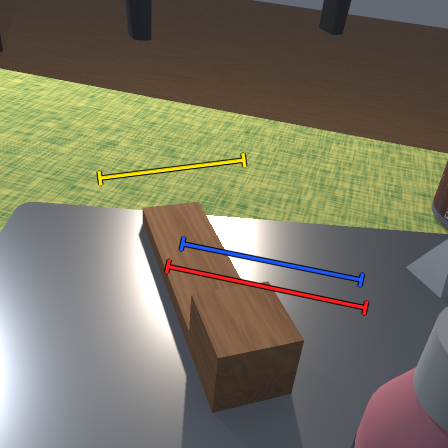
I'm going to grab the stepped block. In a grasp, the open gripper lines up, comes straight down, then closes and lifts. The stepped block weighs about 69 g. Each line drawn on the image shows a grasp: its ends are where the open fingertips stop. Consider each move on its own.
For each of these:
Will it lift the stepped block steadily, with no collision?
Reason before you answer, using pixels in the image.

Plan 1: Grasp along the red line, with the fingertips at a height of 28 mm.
Open fingertips: (167, 266) and (365, 307)
Way in: clear.
The fingers overlap it by 8 mm from their tips.
They meet a corner or a slope.
That's too steep for friction to hold.
Answer: No

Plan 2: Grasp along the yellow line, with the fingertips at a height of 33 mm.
Open fingertips: (99, 178) and (243, 160)
Way in: clear.
Between the pads: nothing. They close 121 mm to the side of it.
Answer: No
